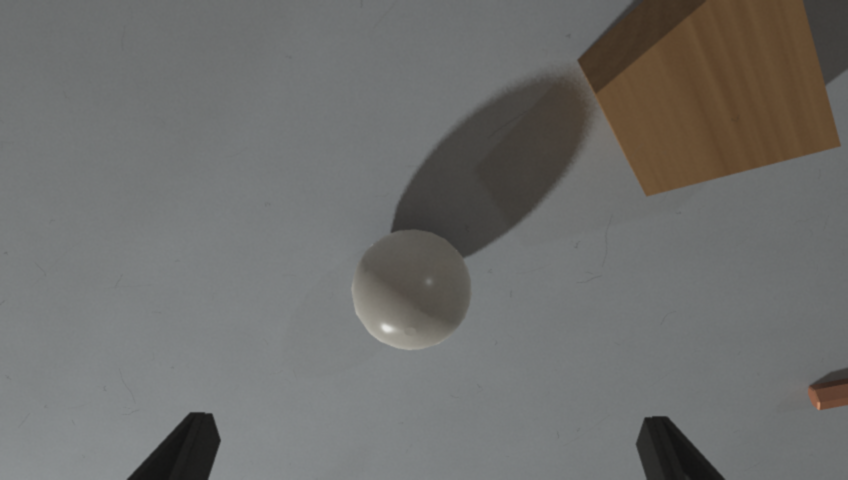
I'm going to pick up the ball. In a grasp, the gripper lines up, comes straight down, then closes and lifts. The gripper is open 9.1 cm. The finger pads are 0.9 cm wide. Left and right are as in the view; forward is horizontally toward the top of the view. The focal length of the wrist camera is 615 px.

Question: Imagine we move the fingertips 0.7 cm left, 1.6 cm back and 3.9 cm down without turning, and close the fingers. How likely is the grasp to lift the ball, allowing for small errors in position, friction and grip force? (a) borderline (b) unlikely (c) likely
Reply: b

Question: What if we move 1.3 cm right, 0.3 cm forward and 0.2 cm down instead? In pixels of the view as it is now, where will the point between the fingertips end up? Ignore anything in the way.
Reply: [490, 409]
